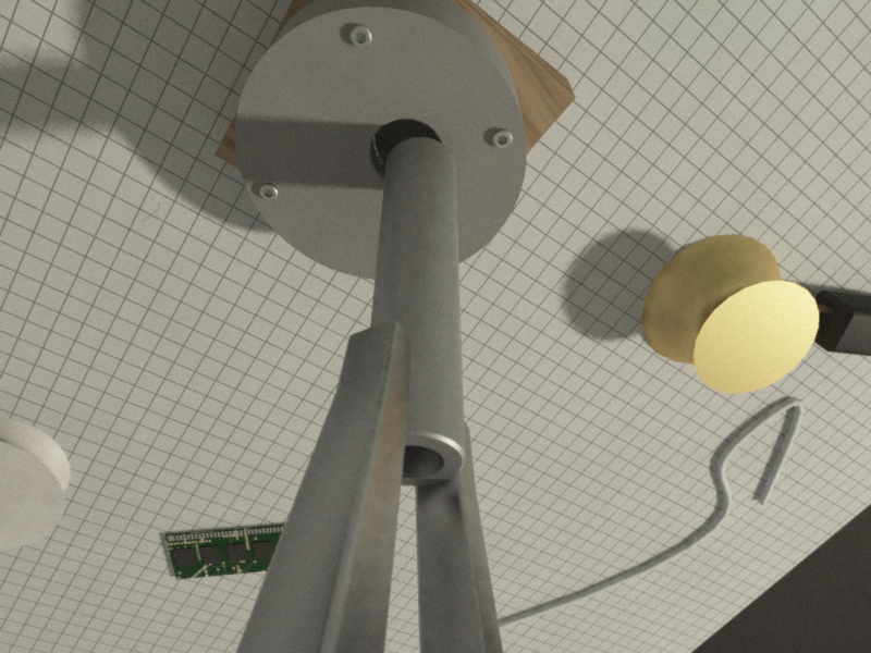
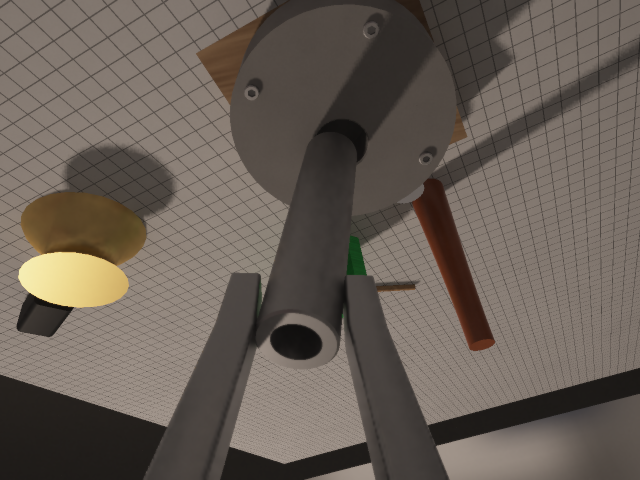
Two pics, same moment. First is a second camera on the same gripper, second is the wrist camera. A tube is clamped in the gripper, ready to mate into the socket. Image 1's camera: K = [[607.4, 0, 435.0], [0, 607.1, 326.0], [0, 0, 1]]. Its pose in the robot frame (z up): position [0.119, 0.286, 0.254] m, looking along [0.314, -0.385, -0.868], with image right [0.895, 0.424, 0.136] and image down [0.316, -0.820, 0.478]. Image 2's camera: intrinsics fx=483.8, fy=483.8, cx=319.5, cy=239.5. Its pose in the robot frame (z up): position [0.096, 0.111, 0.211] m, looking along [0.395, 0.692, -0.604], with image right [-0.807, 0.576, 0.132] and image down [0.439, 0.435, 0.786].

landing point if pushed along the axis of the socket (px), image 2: (330, 151)
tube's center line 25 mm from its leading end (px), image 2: (325, 183)
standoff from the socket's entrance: 4 mm
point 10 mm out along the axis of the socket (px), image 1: (404, 168)
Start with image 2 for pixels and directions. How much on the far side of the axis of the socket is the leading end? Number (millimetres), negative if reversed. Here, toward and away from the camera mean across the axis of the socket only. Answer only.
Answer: 3
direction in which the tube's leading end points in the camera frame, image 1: [0.00, -0.75, 0.66]
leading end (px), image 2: (331, 156)
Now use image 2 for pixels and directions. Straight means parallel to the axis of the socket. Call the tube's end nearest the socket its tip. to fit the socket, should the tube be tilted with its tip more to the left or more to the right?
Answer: left
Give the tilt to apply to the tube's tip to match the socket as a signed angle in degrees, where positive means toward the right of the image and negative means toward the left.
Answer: -6°
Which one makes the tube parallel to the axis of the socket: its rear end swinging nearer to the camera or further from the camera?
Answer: further
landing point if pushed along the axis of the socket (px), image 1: (421, 162)
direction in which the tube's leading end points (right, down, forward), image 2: [0.10, -0.59, 0.80]
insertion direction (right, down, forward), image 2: [-0.01, -0.63, 0.78]
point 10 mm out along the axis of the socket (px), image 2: (342, 155)
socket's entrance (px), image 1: (406, 154)
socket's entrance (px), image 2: (341, 145)
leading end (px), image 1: (420, 168)
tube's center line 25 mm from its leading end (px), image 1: (419, 214)
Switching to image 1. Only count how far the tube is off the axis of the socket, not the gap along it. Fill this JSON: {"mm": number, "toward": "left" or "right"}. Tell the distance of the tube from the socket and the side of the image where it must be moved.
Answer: {"mm": 5, "toward": "left"}
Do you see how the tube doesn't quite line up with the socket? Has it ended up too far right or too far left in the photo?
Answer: It's ended up too far right.
